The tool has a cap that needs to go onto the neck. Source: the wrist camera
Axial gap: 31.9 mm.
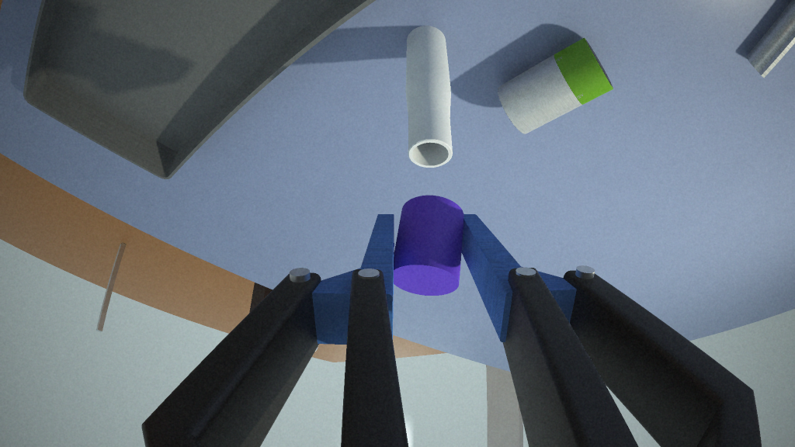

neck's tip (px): (430, 154)
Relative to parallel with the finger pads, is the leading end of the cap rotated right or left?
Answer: right
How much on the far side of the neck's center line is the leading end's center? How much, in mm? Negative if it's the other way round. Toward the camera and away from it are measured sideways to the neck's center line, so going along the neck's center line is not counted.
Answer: -4.9
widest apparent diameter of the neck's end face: 44 px
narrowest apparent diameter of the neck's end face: 28 px
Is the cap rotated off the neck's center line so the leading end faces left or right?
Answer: right
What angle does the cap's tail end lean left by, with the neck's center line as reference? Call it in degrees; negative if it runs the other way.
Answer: 7
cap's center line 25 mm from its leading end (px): (425, 276)
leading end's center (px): (432, 214)
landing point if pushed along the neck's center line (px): (431, 146)
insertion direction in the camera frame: [0.03, -0.88, 0.48]
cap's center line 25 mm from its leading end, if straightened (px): (433, 279)
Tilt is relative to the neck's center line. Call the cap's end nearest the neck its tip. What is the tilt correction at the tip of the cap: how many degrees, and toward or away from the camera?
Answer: 5° toward the camera
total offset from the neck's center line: 4.9 mm
